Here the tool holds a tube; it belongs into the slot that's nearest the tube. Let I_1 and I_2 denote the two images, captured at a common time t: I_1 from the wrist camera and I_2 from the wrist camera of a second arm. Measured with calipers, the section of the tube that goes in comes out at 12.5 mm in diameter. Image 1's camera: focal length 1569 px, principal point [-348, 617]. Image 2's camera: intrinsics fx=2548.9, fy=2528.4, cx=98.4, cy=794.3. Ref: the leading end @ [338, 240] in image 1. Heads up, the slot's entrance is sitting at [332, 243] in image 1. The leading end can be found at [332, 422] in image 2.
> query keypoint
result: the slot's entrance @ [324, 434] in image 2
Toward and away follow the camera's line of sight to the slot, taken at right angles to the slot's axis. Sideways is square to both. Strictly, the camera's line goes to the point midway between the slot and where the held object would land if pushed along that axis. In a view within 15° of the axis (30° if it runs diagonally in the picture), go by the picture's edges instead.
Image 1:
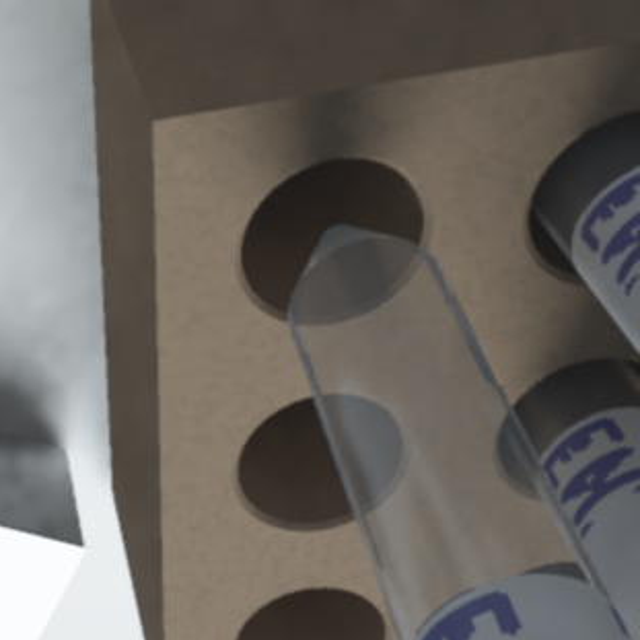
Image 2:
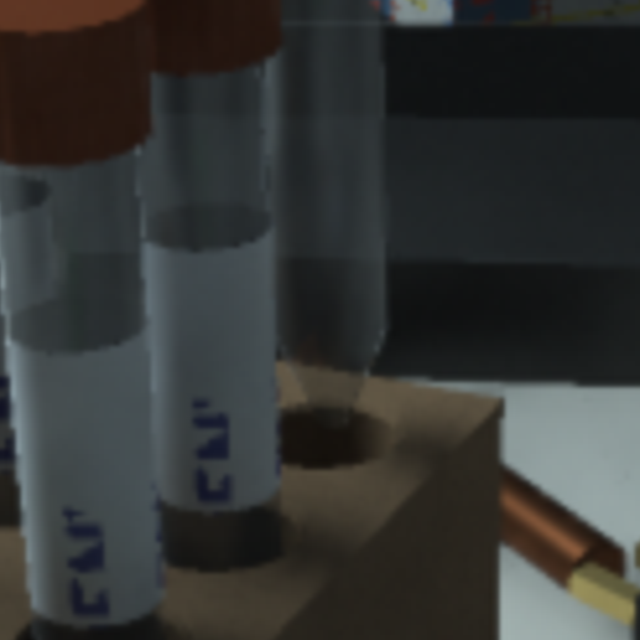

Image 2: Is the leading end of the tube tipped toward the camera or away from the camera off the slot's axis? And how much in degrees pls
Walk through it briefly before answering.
Leading end at [332, 422]
30 mm back along its center line: [323, 152]
If it were straight, that would be at [327, 155]
The difference has a component of 3.7 px away from the camera
At about 3.36 px/mm, that's 3.7 / 3.36 = 1.1 mm
Its back end leans asin(1.1 / 30) = 2° that way, so its leading end points toward the camera
Final answer: 2° toward
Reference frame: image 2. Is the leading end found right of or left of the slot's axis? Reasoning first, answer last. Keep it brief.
Leading end at [332, 422], slot at [324, 434]
Gap along the axis ≈ 1.7 mm
Pushed straight in, it lands at [333, 436]
Its miss has a component of 9.0 px right
Scale that way ≈ 9.23 px/mm
Offset = 9.0 / 9.23 = 1.0 mm
Final answer: Right
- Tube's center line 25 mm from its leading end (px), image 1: [403, 393]
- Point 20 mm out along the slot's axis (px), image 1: [389, 354]
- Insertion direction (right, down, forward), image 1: [0.10, -0.64, 0.76]
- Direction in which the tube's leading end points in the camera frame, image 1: [0.12, -0.66, 0.74]
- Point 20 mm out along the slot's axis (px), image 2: [320, 261]
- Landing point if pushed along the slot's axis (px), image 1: [334, 231]
